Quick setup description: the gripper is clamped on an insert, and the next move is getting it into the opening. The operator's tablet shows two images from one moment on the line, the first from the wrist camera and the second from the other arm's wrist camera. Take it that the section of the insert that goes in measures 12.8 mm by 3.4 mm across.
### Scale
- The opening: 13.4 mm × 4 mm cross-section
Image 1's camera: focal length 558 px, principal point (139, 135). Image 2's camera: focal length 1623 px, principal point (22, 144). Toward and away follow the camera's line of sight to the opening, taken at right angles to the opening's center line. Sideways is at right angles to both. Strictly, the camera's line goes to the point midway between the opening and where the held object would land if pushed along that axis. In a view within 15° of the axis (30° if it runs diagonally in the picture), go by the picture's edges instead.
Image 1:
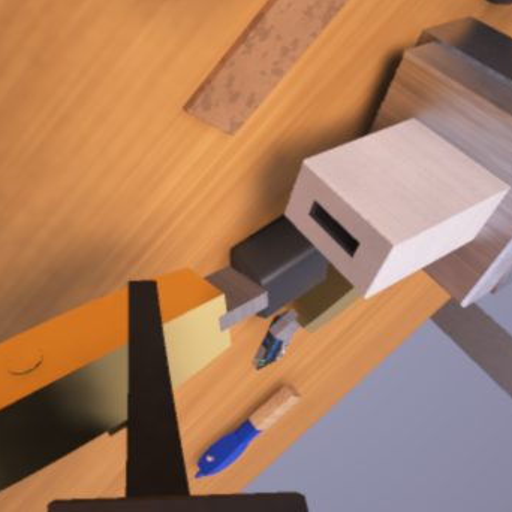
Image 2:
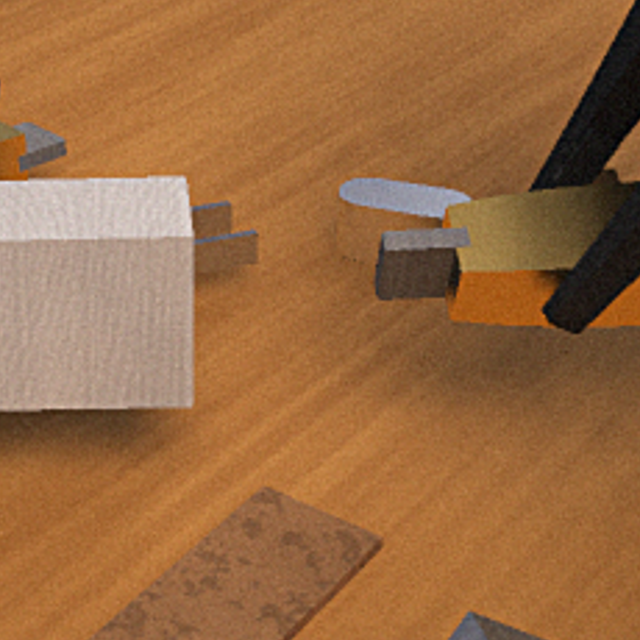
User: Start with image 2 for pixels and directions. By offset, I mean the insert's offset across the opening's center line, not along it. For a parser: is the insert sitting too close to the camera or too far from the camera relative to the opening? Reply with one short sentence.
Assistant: It is too close to the camera.
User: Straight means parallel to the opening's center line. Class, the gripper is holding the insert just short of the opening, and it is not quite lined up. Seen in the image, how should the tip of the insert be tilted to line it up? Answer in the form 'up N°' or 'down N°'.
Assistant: up 1.7°
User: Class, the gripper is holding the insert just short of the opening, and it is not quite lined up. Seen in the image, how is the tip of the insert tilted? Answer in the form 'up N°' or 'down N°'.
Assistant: down 1.7°
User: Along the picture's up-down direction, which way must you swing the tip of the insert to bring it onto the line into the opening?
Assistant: Upward
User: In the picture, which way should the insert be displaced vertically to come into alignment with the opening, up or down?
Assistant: Down
